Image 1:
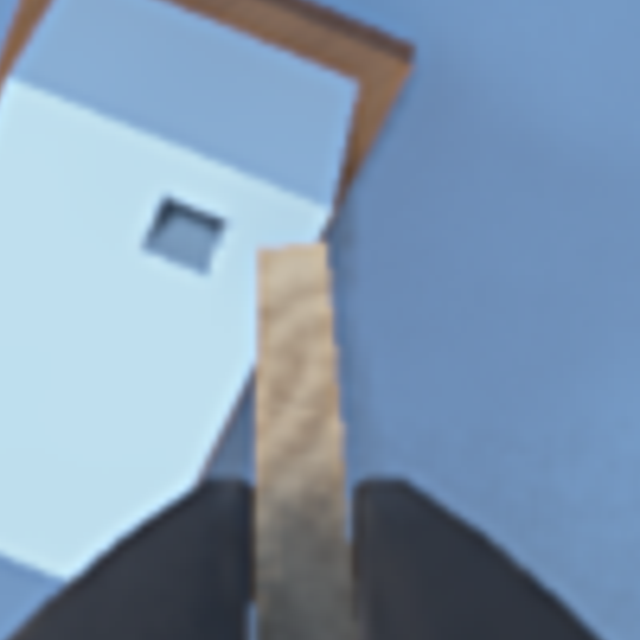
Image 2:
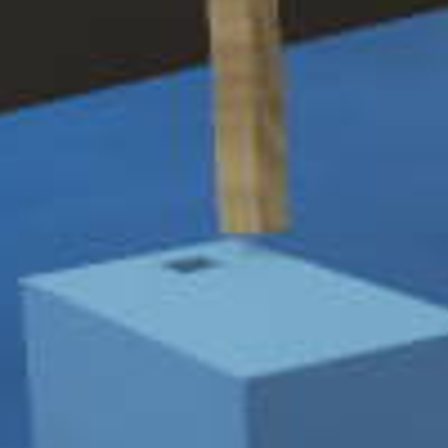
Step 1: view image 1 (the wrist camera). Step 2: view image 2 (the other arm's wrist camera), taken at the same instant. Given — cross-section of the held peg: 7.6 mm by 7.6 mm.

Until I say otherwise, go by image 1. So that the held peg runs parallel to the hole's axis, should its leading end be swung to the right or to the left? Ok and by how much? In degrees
Right, 7°

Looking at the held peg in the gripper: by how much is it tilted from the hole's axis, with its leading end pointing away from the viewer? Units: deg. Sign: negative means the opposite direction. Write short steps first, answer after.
Leading end at [290, 273]
50 mm back along its center line: [302, 548]
If it were straight, that would be at [220, 586]
The difference has a component of 52.7 px toward the viewer
At about 8.7 px/mm, that's 52.7 / 8.7 = 6.1 mm
Its tail end leans asin(6.1 / 50) = 7° that way, so its leading end points away from the viewer
Answer: 7

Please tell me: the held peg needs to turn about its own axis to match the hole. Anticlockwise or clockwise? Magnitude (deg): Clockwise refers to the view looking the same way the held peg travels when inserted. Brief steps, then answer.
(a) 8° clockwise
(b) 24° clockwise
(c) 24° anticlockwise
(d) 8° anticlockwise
Across its leading end, its midline runs from [260, 274] to [321, 273]
Matched to the hole, that would run from [263, 263] to [318, 283]
So it's rolled about 24° anticlockwise
Answer: b
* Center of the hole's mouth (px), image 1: [185, 237]
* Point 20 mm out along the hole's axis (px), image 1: [150, 340]
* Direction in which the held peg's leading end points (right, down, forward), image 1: [-0.03, -0.59, 0.81]
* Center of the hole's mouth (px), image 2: [194, 264]
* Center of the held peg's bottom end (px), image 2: [254, 233]
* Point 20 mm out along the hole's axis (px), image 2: [186, 133]
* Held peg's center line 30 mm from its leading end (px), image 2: [244, 38]
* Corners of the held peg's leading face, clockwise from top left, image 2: [224, 235], [249, 232], [283, 232], [259, 235]
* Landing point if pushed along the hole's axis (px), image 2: [255, 248]
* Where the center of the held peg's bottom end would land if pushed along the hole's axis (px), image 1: [293, 262]

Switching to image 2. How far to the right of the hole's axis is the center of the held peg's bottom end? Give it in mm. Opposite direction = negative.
9.3

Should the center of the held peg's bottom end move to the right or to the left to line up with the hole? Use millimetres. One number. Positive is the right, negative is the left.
-9.3
